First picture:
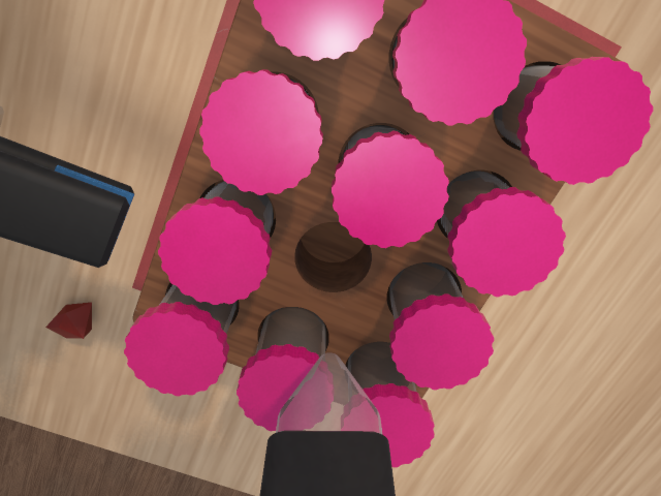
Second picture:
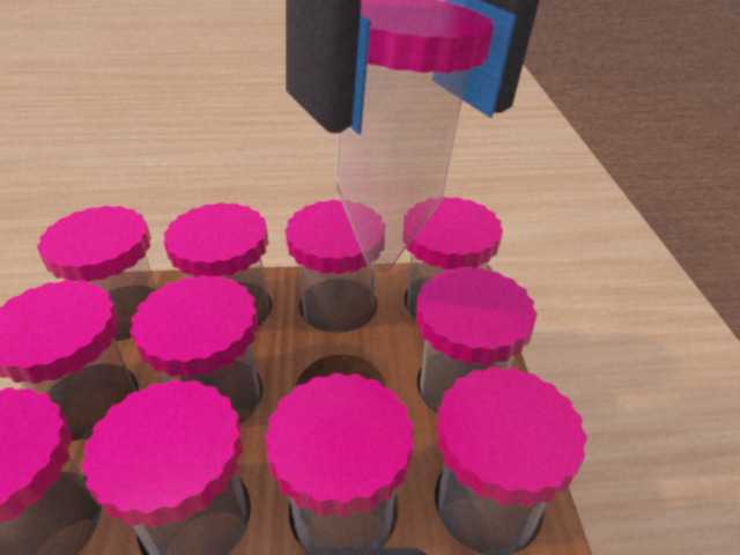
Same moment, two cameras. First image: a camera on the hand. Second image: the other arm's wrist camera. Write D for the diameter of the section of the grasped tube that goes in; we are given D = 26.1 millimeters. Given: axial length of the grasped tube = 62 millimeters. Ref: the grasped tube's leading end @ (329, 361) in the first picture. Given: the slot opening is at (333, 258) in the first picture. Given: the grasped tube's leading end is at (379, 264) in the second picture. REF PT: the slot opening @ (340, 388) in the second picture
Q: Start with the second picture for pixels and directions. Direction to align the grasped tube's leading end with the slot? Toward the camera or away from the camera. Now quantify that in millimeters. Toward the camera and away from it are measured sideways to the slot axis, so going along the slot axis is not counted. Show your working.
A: The second picture: tip at (379, 264), slot at (340, 388)
The first picture: tip at (329, 361), slot at (333, 258)
Let g be the gap along the axis, d the offset away from the second picture's camera, and s the offset to the right in the second picture
s ≈ 11.5 mm
In the second picture it looks 31.8 mm out along the axis: 0.61 g + 0.79 d - 0.04 s = 31.8
In the first picture it looks -0.8 mm across the axis (right is positive): 0.9 d - 0.44 s = -0.8
Solving: g = 46.8 mm, d = 4.7 mm
Answer: Toward, 4.7 mm
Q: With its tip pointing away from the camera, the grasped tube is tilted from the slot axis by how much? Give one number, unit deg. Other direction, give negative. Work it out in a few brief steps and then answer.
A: Tip at (379, 264)
50 mm back along its center line: (403, 74)
If it were straight, that would be at (384, 78)
The difference has a component of 4.5 px away from the camera
At about 1.86 px/mm, that's 4.5 / 1.86 = 2.4 mm
Its rear end leans asin(2.4 / 50) = 3° that way, so its tip points toward the camera
Answer: -3
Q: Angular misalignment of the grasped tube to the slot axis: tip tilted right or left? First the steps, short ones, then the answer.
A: Tip at (379, 264)
50 mm back along its center line: (403, 74)
If it were straight, that would be at (384, 78)
The difference has a component of 20.2 px right
At about 4.79 px/mm, that's 20.2 / 4.79 = 4.2 mm
Its rear end leans asin(4.2 / 50) = 5° that way, so its tip points left
Answer: Left
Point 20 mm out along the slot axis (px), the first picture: (332, 282)
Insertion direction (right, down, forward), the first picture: [0.01, -0.39, 0.92]
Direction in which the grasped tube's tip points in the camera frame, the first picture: [0.00, -0.48, 0.88]
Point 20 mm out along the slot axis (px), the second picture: (338, 345)
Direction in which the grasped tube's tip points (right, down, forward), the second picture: [-0.09, 0.78, 0.61]
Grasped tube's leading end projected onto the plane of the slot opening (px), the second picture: (376, 376)
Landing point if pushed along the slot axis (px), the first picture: (330, 288)
